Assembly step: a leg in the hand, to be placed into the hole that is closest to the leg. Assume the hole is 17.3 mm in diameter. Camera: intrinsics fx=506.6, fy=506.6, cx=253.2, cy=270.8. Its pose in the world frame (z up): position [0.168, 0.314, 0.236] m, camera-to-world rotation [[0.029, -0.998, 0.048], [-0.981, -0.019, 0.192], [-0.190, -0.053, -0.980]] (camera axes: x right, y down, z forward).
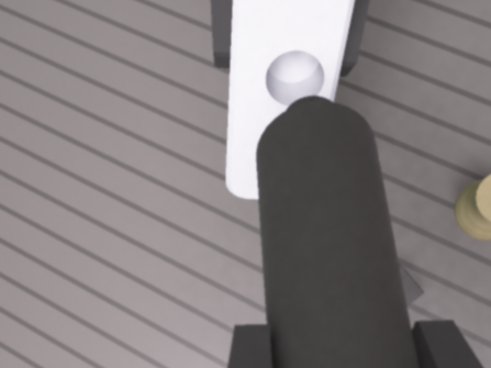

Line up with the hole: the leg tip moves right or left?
left
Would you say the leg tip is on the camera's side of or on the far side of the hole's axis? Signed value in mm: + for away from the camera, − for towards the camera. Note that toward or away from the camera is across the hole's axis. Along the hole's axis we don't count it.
-1.2
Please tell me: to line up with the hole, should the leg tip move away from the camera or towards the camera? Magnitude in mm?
away, 1.2 mm
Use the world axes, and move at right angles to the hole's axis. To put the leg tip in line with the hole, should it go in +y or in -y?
+y
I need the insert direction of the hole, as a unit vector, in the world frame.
[0.78, 0.13, -0.62]
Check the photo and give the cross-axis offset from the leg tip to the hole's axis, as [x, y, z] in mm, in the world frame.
[-1.1, 3.1, -0.8]
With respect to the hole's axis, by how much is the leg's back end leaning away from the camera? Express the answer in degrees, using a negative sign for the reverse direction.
-0.6
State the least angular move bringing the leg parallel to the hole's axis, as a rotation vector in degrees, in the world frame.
[0, -1, 0]
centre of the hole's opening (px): [294, 79]
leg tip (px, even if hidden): [311, 122]
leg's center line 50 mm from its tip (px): [329, 265]
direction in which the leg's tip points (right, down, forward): [0.01, -0.74, 0.68]
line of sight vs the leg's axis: 31.5°
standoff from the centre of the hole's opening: 25.5 mm
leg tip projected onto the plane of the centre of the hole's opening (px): [305, 73]
